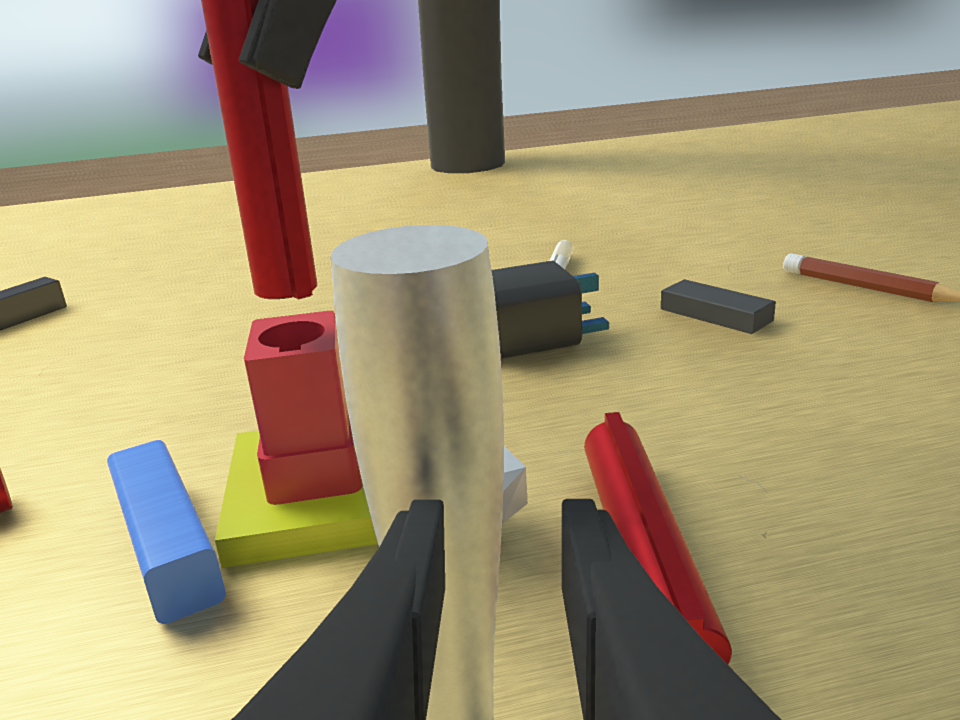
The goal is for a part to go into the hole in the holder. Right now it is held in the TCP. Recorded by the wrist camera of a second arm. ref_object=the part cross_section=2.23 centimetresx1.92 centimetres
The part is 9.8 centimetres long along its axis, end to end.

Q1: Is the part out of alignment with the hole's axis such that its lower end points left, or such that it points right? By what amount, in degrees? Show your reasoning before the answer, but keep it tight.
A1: Lower end at (286, 289)
50 mm back along its center line: (258, 121)
If it were straight, that would be at (256, 122)
The difference has a component of 1.9 px right
At about 3.64 px/mm, that's 1.9 / 3.64 = 0.5 mm
Its top leans asin(0.5 / 50) = 1° that way, so its lower end points left
Answer: Left, 1°
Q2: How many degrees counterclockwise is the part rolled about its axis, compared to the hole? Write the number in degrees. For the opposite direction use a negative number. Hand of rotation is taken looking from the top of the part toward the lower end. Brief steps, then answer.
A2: Across its lower end, its midline runs from (259, 297) to (312, 283)
Matched to the hole, that would run from (256, 293) to (316, 286)
So it's rolled about 29° counterclockwise
Answer: 29
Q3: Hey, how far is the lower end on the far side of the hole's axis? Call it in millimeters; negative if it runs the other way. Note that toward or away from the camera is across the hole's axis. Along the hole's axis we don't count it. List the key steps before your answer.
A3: Lower end at (286, 289), hole at (291, 333)
Gap along the axis ≈ 14.8 mm
Pushed straight in, it lands at (294, 334)
Its miss has a component of 0.6 px toward the camera
Scale that way ≈ 1.2 px/mm
Offset = 0.6 / 1.2 = 0.5 mm
Answer: -0.5
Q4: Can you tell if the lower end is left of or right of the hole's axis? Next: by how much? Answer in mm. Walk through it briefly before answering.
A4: Lower end at (286, 289), hole at (291, 333)
Gap along the axis ≈ 14.8 mm
Pushed straight in, it lands at (294, 334)
Its miss has a component of 2.4 px right
Scale that way ≈ 3.26 px/mm
Offset = 2.4 / 3.26 = 0.7 mm
Answer: Right, 0.7 mm
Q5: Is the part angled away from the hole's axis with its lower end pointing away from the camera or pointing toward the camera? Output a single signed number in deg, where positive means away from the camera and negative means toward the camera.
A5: -3
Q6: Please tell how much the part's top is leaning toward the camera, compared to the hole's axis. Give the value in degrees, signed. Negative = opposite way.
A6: -3
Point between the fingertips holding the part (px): (247, 72)
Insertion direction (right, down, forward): [0.06, 0.90, 0.43]
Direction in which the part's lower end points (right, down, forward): [0.07, 0.92, 0.38]
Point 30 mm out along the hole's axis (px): (275, 241)
